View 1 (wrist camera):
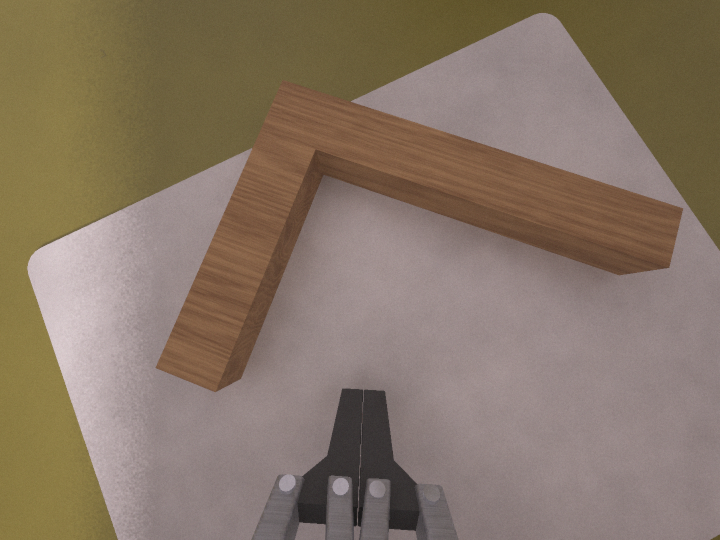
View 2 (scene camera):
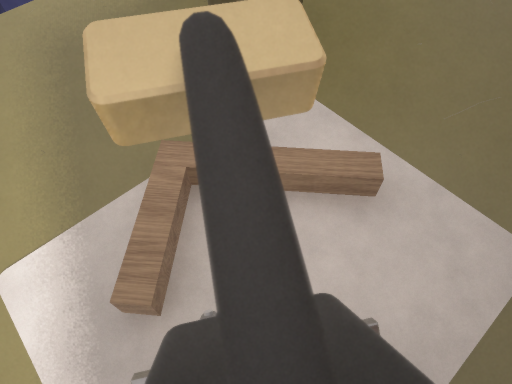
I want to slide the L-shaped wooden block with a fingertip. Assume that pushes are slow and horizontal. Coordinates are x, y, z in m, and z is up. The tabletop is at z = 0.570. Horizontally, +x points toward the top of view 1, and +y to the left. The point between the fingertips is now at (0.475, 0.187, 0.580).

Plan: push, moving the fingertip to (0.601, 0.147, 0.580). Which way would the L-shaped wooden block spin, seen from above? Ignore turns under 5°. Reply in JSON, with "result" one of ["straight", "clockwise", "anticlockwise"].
{"result": "anticlockwise"}

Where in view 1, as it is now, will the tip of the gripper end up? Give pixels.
(451, 110)

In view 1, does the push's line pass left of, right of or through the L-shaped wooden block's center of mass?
Right of it

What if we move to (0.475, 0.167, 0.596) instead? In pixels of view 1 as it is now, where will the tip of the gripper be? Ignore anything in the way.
(421, 411)

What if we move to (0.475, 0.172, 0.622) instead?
(416, 442)

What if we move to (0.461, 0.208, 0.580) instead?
(311, 436)

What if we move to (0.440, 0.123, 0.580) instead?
(530, 496)

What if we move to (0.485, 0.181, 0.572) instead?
(377, 369)
